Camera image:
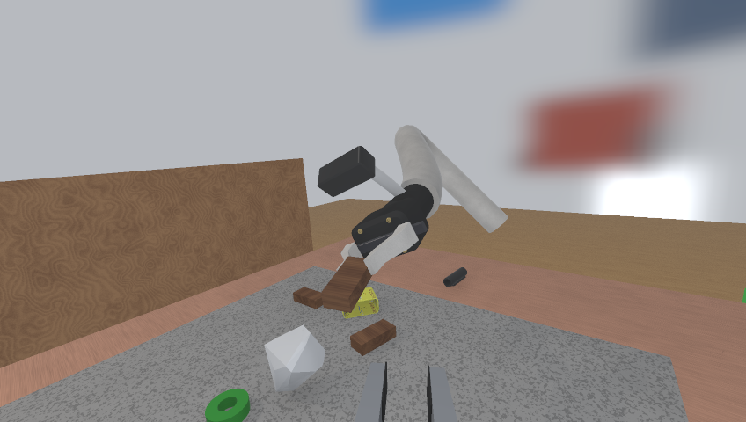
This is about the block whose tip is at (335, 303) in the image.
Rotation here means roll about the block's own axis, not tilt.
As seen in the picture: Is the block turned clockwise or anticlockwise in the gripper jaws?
clockwise
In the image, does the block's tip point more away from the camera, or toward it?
toward
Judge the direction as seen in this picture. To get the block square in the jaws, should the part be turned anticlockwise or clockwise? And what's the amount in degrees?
anticlockwise, 25.9°
